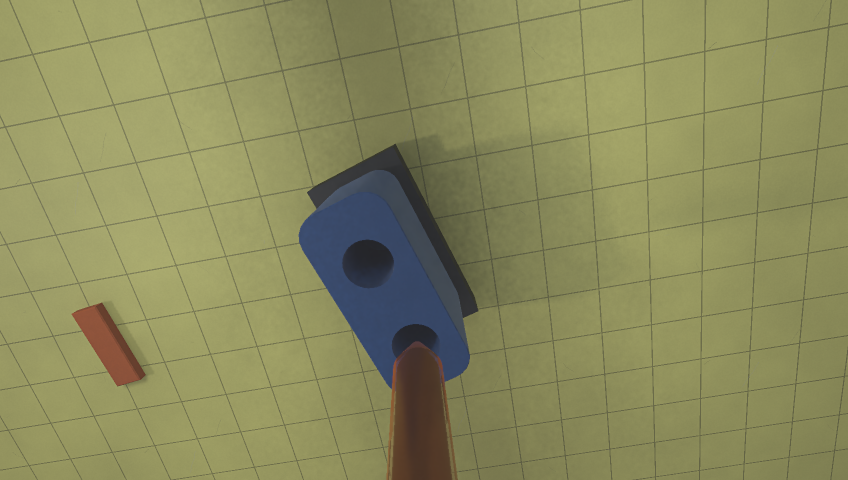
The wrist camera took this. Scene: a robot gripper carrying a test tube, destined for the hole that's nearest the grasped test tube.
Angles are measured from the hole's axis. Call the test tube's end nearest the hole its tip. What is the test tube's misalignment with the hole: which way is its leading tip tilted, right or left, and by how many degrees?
Left, 2 degrees
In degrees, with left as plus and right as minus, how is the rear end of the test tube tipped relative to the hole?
-2°
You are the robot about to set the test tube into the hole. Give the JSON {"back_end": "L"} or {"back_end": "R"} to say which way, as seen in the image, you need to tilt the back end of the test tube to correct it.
{"back_end": "L"}
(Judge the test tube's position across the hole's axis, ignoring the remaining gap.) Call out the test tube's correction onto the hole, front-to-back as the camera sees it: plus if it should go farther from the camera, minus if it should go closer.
+13 mm
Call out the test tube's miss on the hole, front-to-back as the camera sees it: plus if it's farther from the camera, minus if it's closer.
-13 mm
